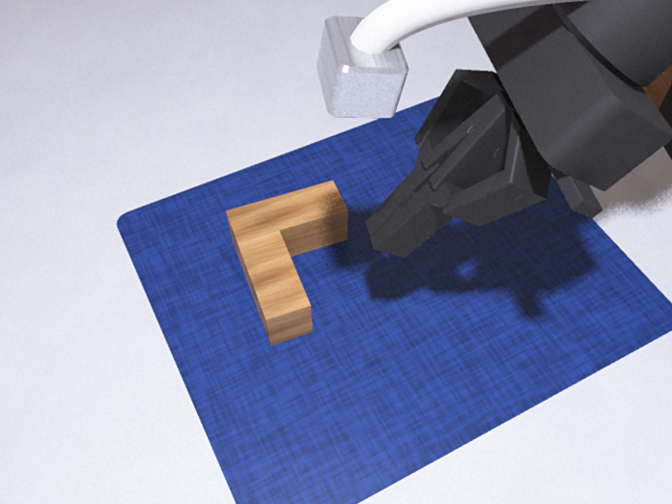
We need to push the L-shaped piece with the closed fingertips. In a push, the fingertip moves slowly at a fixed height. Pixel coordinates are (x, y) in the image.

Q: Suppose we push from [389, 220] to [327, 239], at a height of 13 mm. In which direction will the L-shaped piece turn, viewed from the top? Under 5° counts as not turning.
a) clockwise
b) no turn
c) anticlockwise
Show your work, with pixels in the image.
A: In the image, it goes mostly left.
The center of mass is at [282, 252].
The push's line passes through the center of mass.
Pushing left, through the center of mass, slides it with almost no turn.
Answer: b
